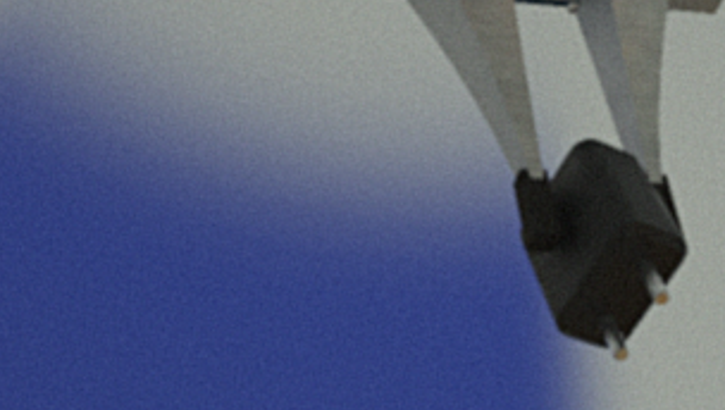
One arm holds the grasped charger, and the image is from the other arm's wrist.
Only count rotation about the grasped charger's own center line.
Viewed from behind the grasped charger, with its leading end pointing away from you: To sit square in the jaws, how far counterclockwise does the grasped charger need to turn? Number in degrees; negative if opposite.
-19
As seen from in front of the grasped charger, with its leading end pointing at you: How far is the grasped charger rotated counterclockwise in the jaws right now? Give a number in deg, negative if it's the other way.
-19
